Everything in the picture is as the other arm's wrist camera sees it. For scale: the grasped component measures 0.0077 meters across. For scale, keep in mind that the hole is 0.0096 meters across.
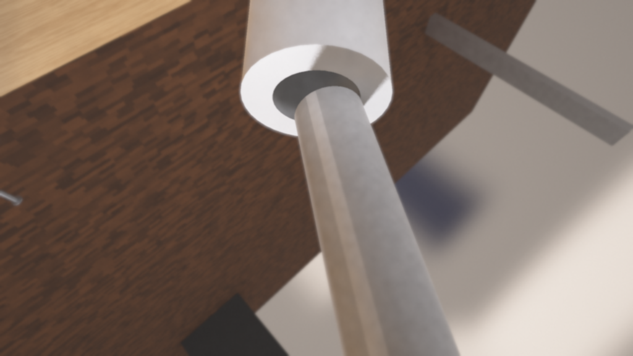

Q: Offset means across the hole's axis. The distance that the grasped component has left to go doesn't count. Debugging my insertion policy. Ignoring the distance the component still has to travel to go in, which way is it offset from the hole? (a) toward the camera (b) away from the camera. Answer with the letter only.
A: b
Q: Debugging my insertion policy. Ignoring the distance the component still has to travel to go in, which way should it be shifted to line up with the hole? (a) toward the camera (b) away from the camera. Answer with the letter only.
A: a
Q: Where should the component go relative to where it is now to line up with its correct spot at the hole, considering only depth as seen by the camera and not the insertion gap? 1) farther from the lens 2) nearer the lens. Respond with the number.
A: 2
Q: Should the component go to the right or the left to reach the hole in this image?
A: The left
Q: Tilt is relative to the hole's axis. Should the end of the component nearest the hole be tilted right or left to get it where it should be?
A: right
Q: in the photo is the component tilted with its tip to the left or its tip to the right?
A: left
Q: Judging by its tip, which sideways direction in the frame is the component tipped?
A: Left
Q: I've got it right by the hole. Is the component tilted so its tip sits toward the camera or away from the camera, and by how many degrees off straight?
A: Tip away from the camera, 14°
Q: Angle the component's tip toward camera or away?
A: toward
